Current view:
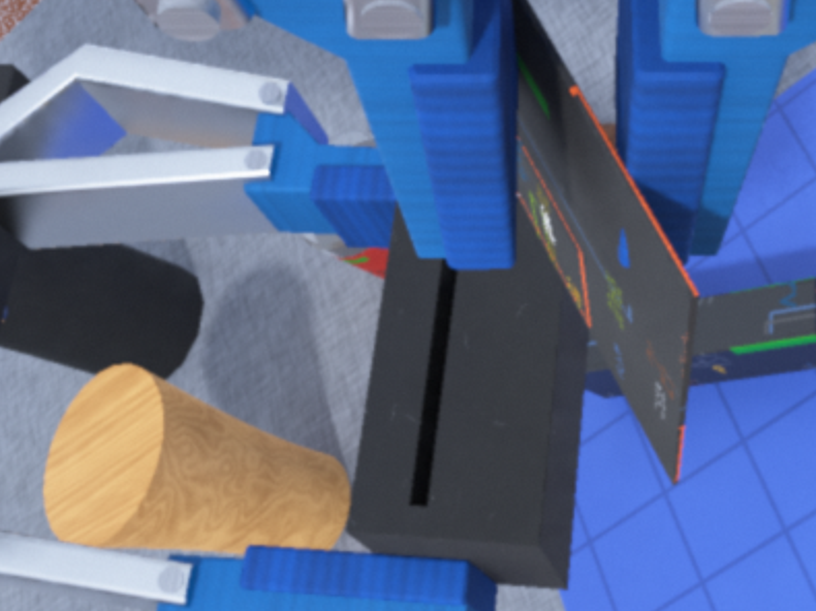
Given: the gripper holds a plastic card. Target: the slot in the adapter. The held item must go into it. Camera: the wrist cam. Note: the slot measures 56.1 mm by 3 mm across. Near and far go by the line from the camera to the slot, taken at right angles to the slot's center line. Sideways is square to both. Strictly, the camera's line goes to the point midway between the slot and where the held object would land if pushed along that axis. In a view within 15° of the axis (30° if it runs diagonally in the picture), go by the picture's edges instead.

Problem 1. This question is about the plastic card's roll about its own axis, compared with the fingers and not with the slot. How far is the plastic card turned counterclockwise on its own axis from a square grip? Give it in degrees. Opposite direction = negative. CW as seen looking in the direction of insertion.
26.4
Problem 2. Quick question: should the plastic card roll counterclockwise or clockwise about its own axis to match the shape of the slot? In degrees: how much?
Clockwise, 31.6°
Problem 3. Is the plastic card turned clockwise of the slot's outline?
No.
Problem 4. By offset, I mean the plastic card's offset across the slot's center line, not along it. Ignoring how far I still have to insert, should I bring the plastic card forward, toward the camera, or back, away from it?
I should bring it back.
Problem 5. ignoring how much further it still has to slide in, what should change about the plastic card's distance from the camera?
make it farther
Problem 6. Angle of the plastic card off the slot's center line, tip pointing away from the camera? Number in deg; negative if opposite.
2.4
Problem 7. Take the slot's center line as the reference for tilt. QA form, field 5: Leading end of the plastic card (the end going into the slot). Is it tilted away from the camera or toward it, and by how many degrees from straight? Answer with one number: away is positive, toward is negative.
2.4°
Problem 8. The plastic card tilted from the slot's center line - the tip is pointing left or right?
Left
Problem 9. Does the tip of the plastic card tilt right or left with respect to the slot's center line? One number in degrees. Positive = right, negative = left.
-1.9
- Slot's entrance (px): [440, 336]
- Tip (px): [591, 328]
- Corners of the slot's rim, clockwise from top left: [452, 183], [468, 183], [427, 506], [409, 505]
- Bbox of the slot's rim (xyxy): [409, 183, 468, 506]
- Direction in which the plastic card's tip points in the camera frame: [0.07, 0.40, 0.91]
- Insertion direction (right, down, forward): [0.12, 0.42, 0.90]
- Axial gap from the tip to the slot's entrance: 11.8 mm
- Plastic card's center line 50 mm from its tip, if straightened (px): [557, 195]
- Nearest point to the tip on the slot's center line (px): [426, 312]
